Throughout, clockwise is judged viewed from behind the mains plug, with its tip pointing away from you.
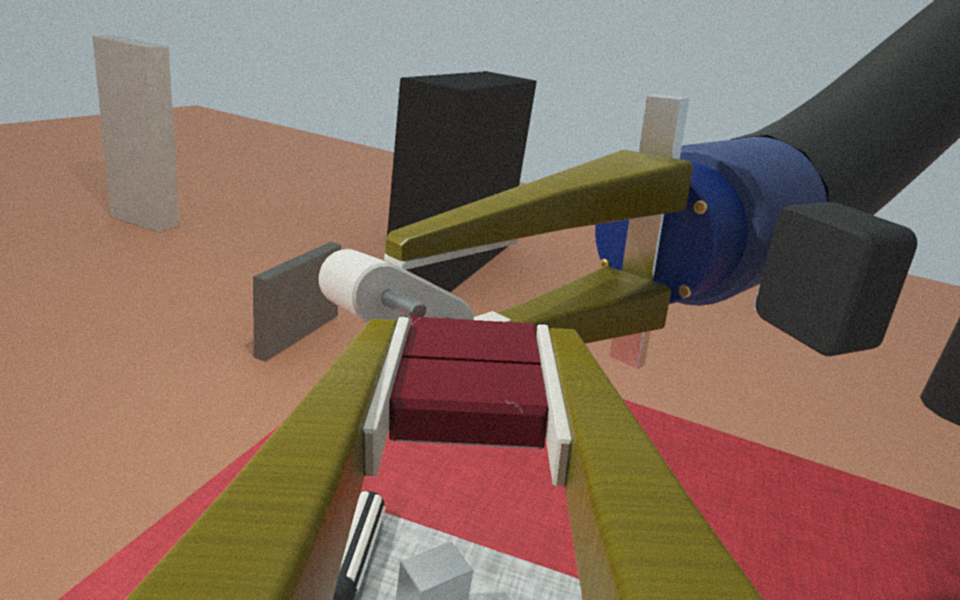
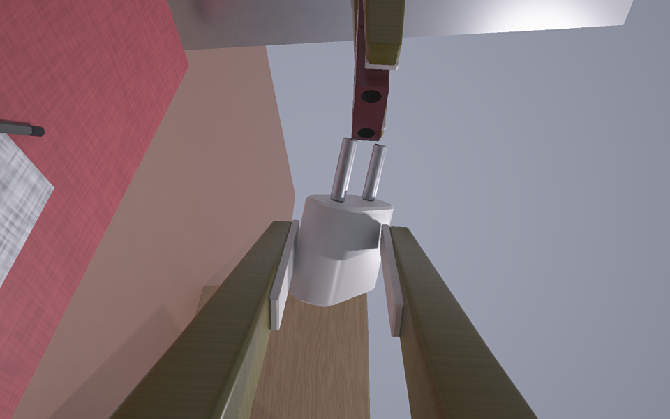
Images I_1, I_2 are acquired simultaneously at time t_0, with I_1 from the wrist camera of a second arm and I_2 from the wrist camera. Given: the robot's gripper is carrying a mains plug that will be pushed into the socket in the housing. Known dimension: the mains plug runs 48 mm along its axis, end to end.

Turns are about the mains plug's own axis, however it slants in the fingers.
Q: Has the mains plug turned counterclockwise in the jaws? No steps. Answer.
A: yes
